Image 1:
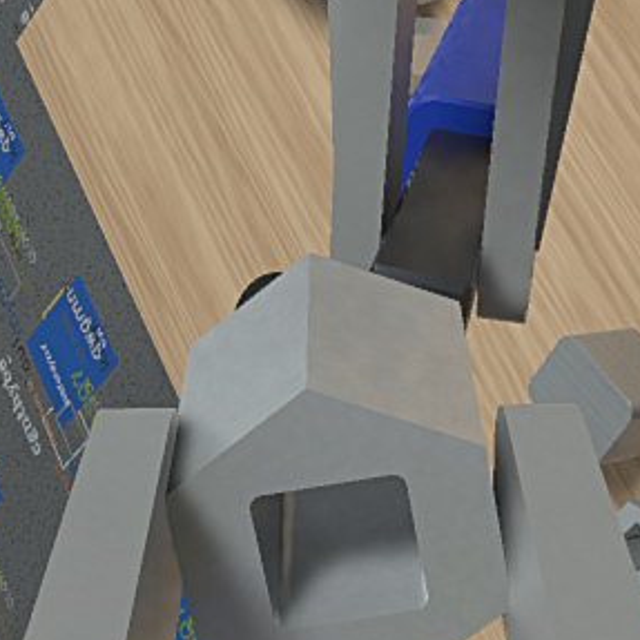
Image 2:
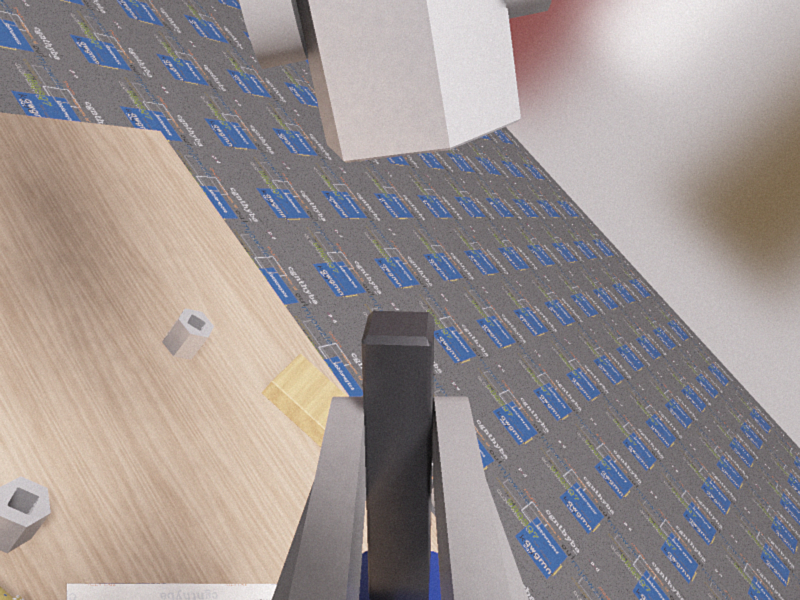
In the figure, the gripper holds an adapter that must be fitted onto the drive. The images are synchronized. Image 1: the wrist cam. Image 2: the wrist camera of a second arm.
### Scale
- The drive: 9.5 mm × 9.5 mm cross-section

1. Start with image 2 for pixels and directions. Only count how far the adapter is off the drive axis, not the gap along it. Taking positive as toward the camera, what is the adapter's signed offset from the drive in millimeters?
+5.3 mm
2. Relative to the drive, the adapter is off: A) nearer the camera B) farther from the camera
A
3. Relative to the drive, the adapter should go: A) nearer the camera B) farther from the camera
B
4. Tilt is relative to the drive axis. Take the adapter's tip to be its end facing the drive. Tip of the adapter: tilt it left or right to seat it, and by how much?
Left by 10°
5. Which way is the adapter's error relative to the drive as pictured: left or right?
Right
